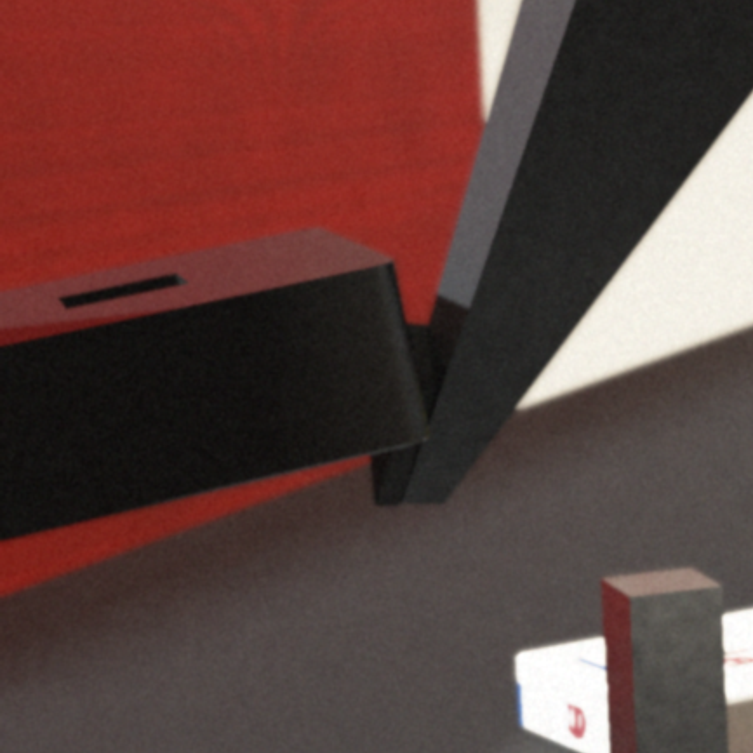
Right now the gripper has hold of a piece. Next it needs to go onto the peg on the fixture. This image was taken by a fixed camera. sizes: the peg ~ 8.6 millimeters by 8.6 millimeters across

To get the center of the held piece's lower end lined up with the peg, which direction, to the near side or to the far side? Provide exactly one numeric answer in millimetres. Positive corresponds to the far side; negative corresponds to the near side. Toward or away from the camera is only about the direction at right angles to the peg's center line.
+9.4
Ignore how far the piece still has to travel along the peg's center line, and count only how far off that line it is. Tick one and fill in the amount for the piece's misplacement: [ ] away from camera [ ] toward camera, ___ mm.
Toward camera, 9.4 mm
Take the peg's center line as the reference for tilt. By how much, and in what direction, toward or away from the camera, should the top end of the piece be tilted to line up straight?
2° away from the camera
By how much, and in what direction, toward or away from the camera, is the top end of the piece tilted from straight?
2° toward the camera
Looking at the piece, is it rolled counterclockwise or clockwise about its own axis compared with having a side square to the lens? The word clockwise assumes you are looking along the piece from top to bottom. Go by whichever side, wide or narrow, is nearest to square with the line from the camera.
counterclockwise
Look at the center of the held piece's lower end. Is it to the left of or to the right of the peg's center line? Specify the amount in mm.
left, 42.1 mm
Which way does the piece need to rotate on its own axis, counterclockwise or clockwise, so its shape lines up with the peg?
counterclockwise
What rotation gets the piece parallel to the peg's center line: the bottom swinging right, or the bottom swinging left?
left
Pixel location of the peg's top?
(661, 582)
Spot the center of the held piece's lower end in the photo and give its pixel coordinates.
(160, 459)
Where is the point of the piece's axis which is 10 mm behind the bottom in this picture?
(134, 343)
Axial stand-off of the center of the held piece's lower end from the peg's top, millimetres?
15.2 mm
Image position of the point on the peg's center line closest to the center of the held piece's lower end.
(654, 414)
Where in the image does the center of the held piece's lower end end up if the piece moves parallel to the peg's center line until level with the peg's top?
(173, 638)
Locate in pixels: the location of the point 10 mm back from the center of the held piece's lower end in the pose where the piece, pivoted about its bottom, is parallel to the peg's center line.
(152, 340)
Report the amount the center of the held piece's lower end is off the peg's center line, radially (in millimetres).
43.1 mm
